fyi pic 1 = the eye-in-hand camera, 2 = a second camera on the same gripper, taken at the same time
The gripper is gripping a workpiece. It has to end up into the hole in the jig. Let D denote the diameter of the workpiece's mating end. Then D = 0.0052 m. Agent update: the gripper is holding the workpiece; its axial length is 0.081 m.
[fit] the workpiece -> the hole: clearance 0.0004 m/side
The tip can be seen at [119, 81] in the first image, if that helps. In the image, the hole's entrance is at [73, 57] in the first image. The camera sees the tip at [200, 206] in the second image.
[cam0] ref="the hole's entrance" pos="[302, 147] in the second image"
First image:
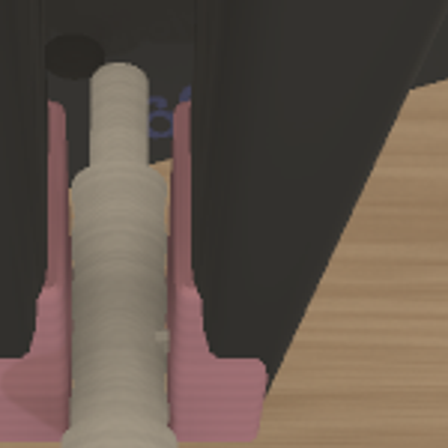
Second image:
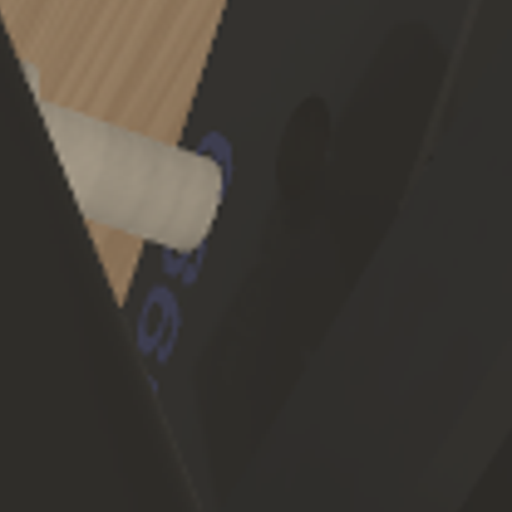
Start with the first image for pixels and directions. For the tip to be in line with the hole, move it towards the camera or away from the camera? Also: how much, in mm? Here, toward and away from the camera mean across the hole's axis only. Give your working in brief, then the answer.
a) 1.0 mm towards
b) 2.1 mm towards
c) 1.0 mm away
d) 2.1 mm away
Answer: The first image: tip at [119, 81], hole at [73, 57]
The second image: tip at [200, 206], hole at [302, 147]
Let g be the gap along the axis, d the offset away from the first image's camera, and s the offset to the right in the first image
s ≈ 4.2 mm
In the first image it looks 1.9 mm out along the axis: 0.74 g + 0.67 d - 0.01 s = 1.9
In the second image it looks 4.7 mm across the axis (down is positive): -0.51 d + 0.86 s = 4.7
Solving: g = 4.6 mm, d = -2.1 mm
So: d
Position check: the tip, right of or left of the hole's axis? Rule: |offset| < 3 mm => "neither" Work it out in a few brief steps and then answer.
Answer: Tip at [119, 81], hole at [73, 57]
Gap along the axis ≈ 4.6 mm
Pushed straight in, it lands at [119, 40]
Its miss has a component of 45.7 px right
Scale that way ≈ 10.9 px/mm
Offset = 45.7 / 10.9 = 4.2 mm
So: Right
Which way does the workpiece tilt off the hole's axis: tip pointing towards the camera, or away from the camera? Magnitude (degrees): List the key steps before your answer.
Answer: If it were straight, the workpiece would be seen about 49° from end-on
It's seen about 52° from end-on
Its rear end leans 52 - 49 = 3° away from the camera, so its tip points towards the camera
So: 3° towards
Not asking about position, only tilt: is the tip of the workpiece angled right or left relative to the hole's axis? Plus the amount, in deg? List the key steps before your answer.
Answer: Tip at [119, 81]
30 mm back along its center line: [119, 380]
If it were straight, that would be at [118, 368]
The difference has a component of 1.4 px right
At about 11.76 px/mm, that's 1.4 / 11.76 = 0.1 mm
Its rear end leans asin(0.1 / 30) = 0° that way
So: 0°
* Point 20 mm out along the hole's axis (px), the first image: [70, 239]
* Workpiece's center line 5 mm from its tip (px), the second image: [115, 176]
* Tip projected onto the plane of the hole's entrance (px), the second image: [276, 230]
